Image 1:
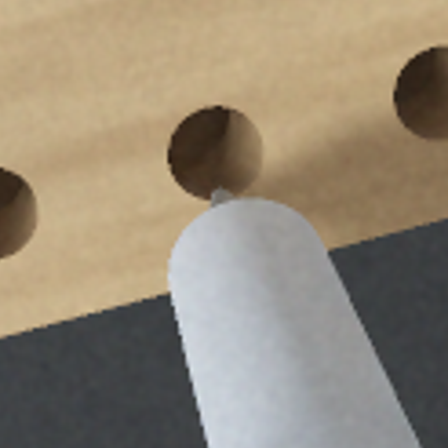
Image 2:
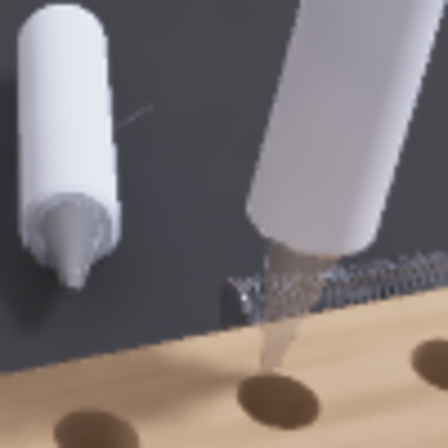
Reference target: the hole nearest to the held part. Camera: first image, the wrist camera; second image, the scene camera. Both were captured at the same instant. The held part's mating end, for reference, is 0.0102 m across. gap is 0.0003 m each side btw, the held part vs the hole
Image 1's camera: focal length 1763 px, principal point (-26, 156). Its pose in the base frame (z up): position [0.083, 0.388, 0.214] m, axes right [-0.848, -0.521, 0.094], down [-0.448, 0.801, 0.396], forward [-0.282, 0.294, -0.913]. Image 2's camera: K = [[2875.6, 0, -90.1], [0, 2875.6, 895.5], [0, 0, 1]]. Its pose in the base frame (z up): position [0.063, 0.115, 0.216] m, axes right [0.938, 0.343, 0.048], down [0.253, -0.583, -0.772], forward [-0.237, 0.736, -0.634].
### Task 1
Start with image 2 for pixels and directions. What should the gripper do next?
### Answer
Tilt the held part's tail end 7° towards the camera, pivoting on its tip. Shift the held part 2.3 mm right and 4.0 mm towards the camera. Then guide it straight in.
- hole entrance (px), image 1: (215, 153)
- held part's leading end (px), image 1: (220, 196)
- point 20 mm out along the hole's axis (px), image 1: (251, 198)
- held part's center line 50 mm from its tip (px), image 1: (295, 406)
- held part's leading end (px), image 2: (267, 370)
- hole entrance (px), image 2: (278, 401)
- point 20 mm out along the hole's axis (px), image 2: (315, 271)
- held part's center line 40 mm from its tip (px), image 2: (350, 78)
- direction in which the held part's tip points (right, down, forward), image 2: [-0.16, 0.73, 0.67]
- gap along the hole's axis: 1.2 mm
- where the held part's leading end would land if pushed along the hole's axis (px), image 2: (265, 377)
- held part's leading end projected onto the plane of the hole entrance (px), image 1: (218, 194)
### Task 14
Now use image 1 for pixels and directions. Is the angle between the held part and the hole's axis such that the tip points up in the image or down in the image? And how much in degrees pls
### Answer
up, 6°
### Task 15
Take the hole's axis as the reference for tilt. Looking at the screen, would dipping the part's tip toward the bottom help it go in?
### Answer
Yes
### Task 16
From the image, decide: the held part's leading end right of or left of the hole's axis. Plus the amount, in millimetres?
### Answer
right, 0.5 mm
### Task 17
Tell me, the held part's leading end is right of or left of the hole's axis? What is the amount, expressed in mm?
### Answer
right, 0.5 mm
